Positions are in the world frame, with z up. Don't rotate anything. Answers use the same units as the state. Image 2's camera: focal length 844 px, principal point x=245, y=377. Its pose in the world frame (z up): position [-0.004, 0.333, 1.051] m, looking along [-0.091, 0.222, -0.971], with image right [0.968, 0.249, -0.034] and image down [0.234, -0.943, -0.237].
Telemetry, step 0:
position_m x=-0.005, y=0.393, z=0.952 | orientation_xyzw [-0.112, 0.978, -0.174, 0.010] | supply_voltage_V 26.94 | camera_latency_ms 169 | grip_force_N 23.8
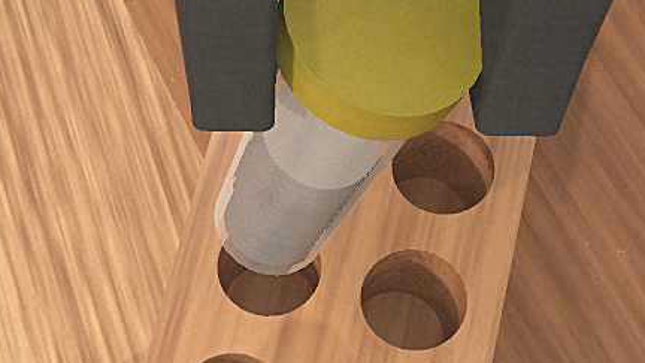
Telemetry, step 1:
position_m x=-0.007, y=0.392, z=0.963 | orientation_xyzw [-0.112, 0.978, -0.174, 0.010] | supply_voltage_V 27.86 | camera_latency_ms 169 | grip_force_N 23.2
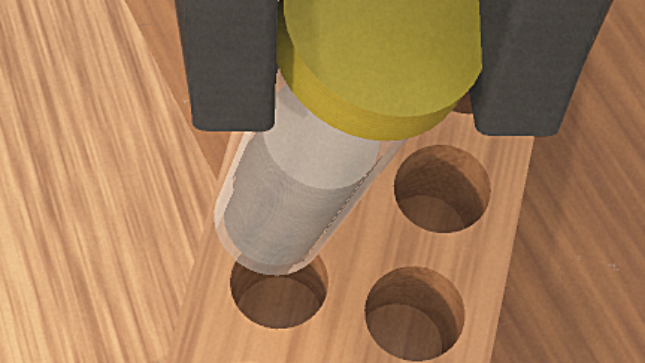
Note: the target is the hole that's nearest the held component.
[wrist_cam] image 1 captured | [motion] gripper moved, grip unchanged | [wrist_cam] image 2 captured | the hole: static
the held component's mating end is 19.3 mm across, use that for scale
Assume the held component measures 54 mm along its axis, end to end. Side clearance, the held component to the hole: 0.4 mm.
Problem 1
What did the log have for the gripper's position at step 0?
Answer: x=-0.005, y=0.393, z=0.952
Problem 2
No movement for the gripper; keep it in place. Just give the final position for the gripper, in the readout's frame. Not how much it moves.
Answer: x=-0.007, y=0.392, z=0.963
